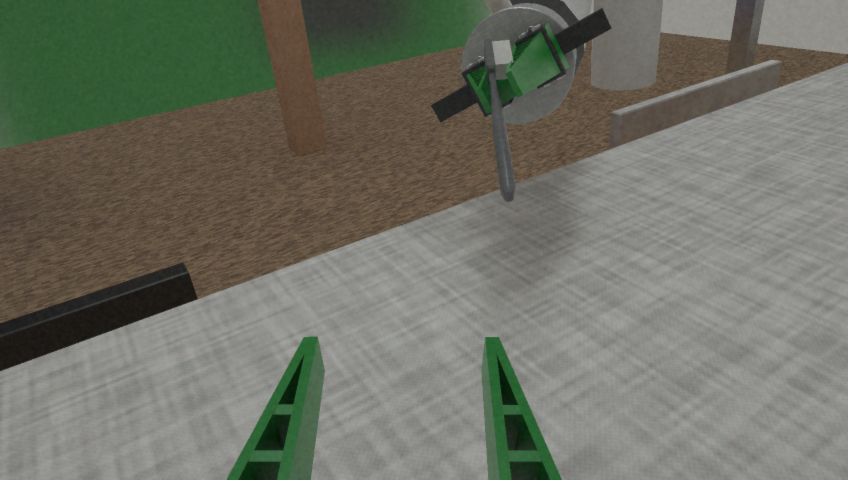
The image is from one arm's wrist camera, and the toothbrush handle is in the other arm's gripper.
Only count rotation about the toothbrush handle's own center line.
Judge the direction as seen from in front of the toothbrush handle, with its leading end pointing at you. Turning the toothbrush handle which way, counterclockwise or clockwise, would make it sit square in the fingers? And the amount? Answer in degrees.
counterclockwise, 28°
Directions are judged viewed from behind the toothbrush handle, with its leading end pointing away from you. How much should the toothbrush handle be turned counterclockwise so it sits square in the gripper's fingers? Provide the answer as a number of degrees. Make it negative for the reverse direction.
-28
